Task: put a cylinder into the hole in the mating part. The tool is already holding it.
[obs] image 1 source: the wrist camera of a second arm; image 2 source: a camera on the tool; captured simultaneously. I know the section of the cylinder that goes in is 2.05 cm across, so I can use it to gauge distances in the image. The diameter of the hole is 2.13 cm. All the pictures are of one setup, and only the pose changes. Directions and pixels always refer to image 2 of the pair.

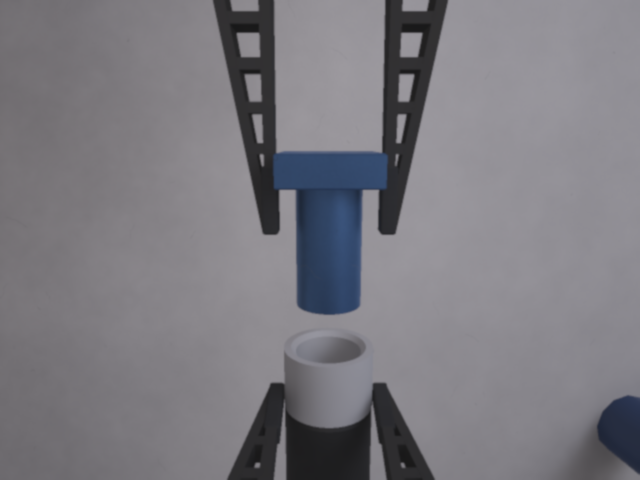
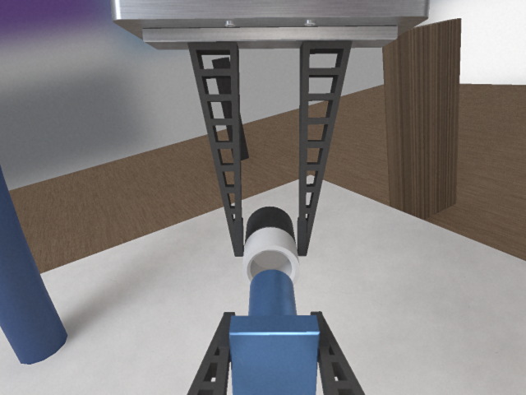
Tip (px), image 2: [271, 288]
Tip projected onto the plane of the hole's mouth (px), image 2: [271, 271]

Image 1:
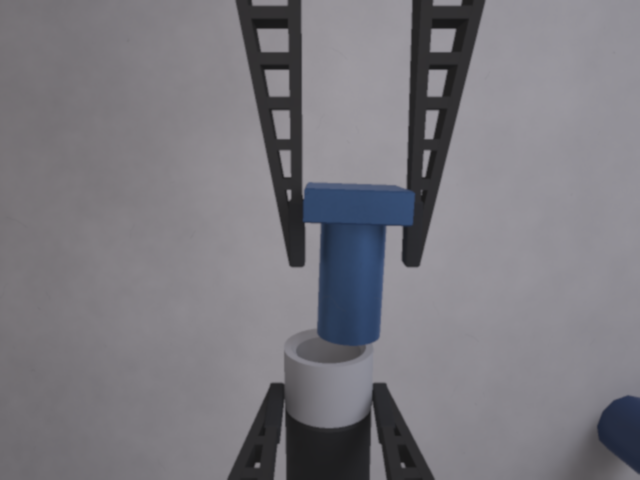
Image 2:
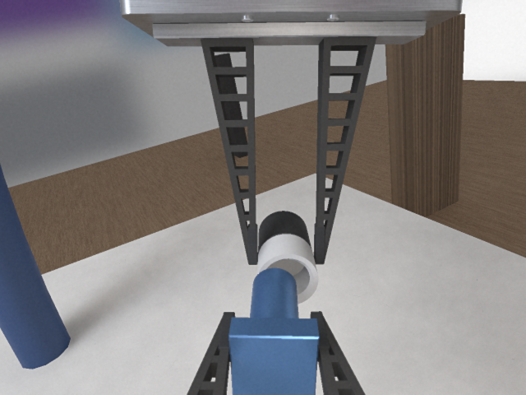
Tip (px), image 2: [274, 286]
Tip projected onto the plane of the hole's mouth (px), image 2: [274, 280]
